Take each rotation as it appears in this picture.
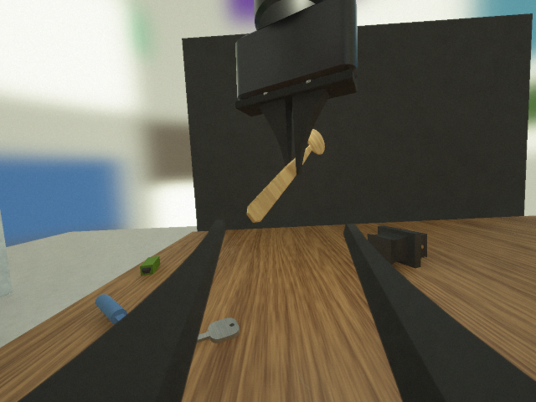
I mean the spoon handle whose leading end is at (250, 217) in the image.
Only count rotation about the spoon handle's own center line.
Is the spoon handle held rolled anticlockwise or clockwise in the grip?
anticlockwise
